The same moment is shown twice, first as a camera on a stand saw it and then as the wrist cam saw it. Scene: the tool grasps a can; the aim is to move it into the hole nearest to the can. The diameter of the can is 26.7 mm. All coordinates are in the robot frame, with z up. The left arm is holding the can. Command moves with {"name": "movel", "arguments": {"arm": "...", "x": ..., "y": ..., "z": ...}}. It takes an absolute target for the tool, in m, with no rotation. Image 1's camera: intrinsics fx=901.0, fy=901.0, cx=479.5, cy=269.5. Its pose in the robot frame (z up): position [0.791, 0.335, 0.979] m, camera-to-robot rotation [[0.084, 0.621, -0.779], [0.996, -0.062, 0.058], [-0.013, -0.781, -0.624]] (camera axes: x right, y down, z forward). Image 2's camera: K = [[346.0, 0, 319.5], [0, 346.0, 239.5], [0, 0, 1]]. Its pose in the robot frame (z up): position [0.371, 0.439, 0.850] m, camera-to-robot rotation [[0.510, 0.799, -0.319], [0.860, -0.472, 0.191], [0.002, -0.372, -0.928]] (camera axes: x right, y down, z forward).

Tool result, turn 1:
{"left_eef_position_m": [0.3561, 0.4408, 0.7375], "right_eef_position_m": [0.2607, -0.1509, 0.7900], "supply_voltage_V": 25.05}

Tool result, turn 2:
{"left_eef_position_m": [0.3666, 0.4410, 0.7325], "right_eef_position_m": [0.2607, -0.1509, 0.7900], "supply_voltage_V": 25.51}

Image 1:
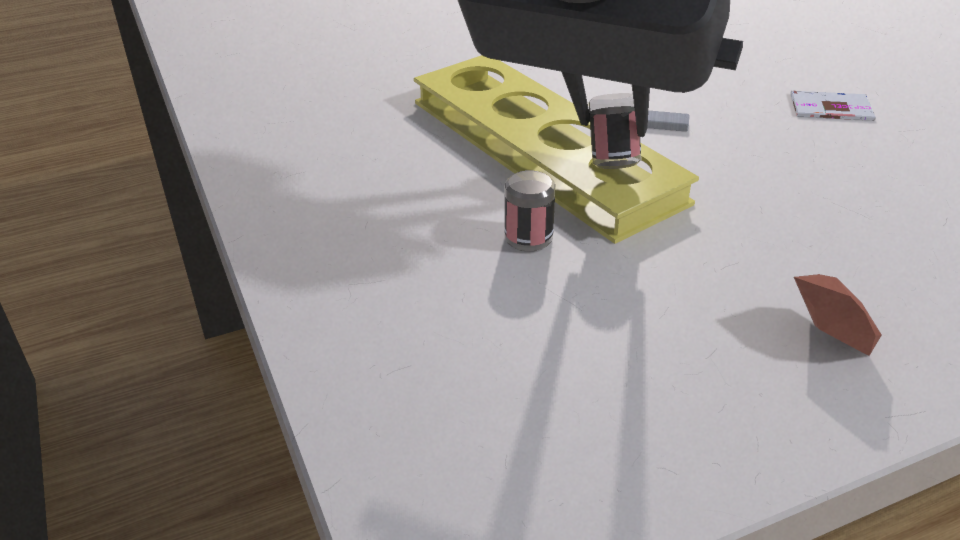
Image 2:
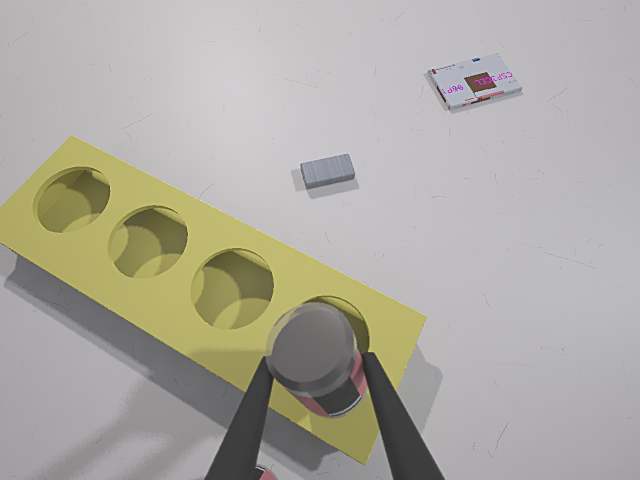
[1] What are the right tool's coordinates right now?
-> [0.2607, -0.1509, 0.7900]
